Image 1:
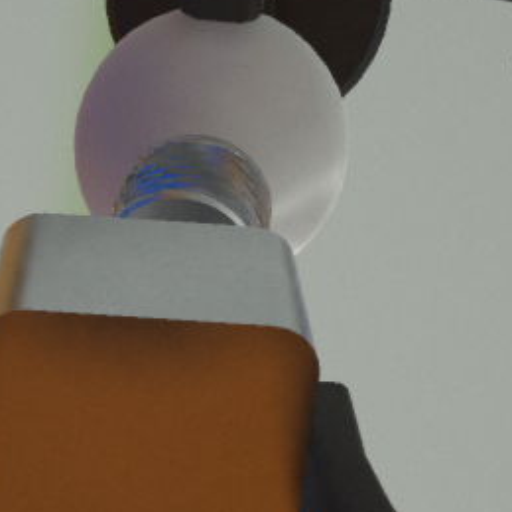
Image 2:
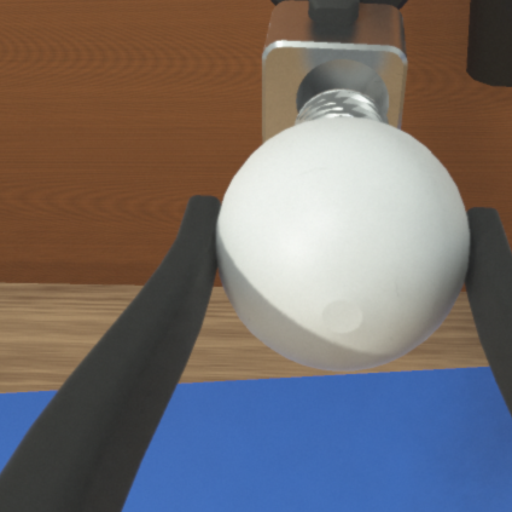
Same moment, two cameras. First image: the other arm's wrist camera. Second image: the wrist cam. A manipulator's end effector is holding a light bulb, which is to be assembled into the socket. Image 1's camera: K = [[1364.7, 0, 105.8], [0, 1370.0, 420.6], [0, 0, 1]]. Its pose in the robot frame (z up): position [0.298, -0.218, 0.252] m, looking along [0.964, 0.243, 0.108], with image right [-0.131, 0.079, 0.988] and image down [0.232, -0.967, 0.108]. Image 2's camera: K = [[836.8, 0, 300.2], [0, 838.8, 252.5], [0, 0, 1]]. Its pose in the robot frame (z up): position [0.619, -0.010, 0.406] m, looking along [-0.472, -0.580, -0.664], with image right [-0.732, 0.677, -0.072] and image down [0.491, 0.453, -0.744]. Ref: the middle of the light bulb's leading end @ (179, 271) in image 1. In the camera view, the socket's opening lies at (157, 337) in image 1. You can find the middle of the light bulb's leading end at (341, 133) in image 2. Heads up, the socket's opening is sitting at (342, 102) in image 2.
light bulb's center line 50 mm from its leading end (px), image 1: (206, 160)
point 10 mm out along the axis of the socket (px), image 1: (157, 306)
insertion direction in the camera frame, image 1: [-0.03, 0.50, -0.87]
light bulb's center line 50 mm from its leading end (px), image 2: (341, 226)
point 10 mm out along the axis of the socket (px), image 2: (341, 119)
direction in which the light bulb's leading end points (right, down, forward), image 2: [0.04, -0.52, 0.85]
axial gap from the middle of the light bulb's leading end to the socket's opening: 23.2 mm
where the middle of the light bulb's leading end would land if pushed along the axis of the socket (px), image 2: (342, 92)
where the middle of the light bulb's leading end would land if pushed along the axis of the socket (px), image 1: (182, 339)
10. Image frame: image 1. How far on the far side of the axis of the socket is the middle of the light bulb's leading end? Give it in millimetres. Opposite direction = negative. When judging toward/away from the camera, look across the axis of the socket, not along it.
0.4
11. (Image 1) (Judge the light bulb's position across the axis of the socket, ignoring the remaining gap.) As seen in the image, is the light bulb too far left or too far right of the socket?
Too far right
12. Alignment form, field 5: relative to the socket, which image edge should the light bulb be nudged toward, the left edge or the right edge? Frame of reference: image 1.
Left edge
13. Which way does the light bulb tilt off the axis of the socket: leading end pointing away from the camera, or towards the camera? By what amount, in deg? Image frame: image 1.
away, 0.2 deg
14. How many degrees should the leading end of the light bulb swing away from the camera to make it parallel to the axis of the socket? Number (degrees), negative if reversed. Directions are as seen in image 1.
-0.2
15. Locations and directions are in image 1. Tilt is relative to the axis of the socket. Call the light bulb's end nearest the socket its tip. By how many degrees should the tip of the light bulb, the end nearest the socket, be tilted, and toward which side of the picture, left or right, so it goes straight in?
6.9° to the right
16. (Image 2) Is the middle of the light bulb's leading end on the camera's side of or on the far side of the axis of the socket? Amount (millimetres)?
camera's side, 3.3 mm
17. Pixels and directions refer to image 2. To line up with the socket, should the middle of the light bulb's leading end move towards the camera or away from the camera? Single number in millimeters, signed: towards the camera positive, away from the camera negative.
-3.3
